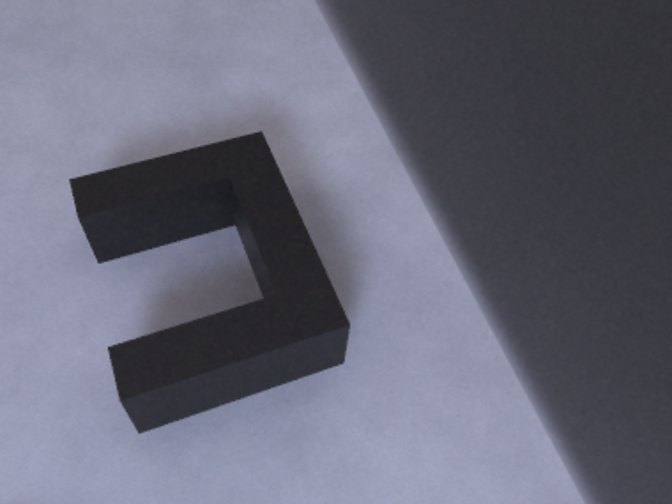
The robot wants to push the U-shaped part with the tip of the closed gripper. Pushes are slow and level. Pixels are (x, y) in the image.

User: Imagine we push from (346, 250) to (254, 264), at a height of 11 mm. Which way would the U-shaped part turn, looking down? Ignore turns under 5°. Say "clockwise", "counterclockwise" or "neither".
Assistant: neither

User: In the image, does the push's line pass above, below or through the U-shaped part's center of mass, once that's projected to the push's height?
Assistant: Through it

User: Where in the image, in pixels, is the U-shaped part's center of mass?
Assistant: (224, 264)

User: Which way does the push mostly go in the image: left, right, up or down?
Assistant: left
